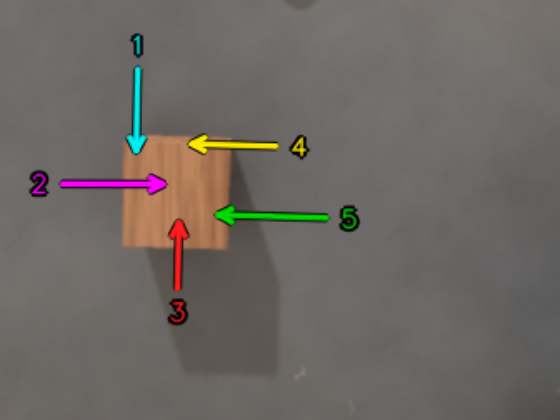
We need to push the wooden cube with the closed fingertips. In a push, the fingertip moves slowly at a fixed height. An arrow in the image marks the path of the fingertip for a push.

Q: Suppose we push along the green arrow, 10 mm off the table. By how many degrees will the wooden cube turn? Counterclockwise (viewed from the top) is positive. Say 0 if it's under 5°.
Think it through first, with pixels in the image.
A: The push goes from (326, 217) to (218, 214).
In the image, it goes mostly left.
The center of mass is at (180, 188).
The push's line passes below the center of mass.
Pushing left, below the center of mass, turns it clockwise.
Answer: -16
